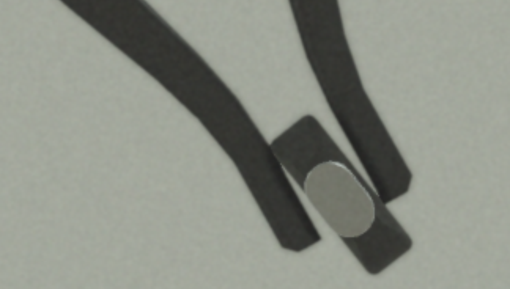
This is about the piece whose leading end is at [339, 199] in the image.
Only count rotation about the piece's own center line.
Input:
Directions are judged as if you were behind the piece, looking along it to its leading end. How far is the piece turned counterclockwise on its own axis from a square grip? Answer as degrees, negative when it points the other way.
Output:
-9.0

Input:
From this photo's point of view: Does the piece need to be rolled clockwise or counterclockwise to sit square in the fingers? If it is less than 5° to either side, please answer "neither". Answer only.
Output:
clockwise

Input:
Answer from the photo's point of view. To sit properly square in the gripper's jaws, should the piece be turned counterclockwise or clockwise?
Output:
clockwise

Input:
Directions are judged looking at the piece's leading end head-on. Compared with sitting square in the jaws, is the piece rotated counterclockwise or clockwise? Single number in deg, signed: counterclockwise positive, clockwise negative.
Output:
9.0
